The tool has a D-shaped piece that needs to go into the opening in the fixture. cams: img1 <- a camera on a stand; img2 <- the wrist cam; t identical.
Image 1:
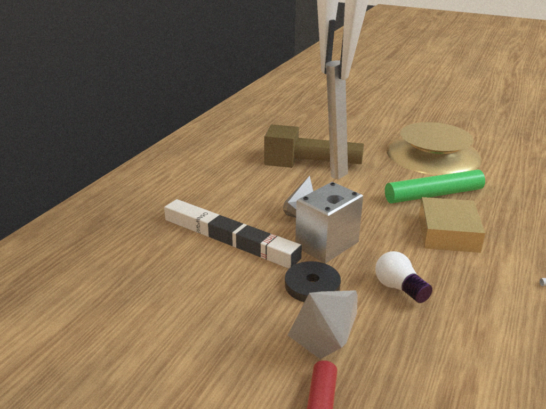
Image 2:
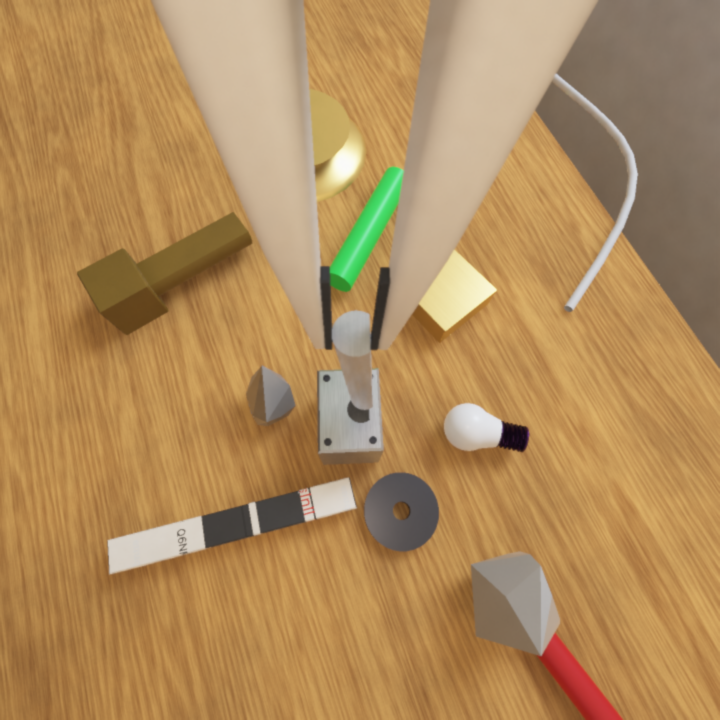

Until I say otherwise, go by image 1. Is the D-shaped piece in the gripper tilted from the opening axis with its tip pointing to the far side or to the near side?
far side
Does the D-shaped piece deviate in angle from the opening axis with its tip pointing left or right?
right
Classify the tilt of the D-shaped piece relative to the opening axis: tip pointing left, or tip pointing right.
right
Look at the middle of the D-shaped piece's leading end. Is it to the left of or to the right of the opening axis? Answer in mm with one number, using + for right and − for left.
1.8
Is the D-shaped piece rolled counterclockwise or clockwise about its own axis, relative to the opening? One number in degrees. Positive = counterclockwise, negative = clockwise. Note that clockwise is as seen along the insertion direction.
-2
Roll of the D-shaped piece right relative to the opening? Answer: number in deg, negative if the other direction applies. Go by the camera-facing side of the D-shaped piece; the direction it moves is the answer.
-2
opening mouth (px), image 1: (335, 199)
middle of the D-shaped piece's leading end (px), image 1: (339, 175)
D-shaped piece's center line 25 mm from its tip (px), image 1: (338, 147)
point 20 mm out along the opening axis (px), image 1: (337, 178)
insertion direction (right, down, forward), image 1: [-0.01, 0.86, 0.50]
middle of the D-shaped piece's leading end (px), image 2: (364, 395)
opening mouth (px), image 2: (360, 409)
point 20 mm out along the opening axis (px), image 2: (361, 399)
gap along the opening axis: 23.5 mm
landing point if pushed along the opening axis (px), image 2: (363, 407)
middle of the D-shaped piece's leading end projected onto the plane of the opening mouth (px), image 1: (337, 199)
